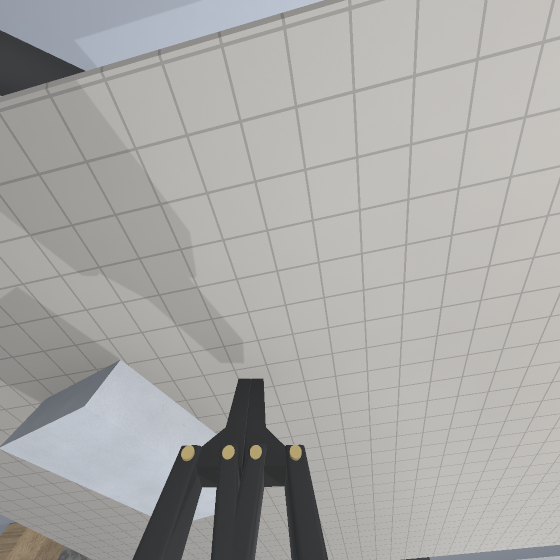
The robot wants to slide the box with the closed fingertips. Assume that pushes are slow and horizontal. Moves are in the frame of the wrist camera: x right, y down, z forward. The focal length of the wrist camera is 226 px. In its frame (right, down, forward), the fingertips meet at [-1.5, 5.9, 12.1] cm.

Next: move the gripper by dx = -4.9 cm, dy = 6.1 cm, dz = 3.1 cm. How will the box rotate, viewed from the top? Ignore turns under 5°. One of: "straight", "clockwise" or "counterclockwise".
clockwise

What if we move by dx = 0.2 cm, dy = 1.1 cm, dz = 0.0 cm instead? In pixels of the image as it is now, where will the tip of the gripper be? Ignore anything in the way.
[255, 409]
